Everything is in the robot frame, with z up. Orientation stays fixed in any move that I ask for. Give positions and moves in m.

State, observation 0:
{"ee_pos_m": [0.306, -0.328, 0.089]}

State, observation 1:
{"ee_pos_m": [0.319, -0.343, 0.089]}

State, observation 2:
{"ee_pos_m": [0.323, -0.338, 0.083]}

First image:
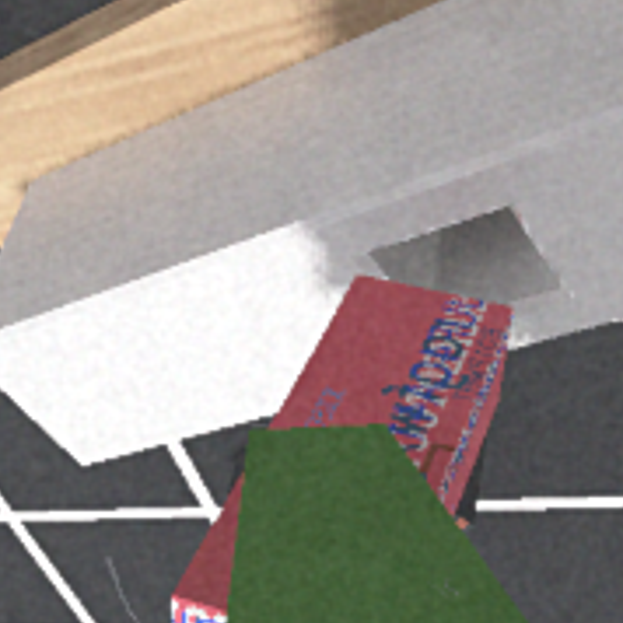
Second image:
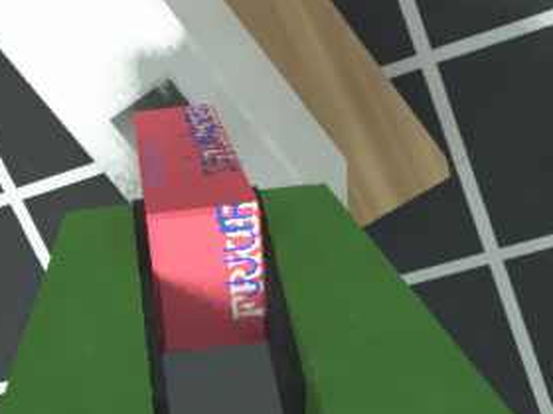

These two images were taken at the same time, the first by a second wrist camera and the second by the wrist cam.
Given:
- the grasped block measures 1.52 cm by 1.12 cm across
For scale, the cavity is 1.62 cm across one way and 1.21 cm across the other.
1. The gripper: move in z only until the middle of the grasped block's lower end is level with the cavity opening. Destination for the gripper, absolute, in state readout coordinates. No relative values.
[0.323, -0.338, 0.072]
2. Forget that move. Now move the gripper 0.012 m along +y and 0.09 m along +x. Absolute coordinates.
[0.413, -0.326, 0.083]
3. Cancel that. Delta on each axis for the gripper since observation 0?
[0.017, -0.010, -0.006]
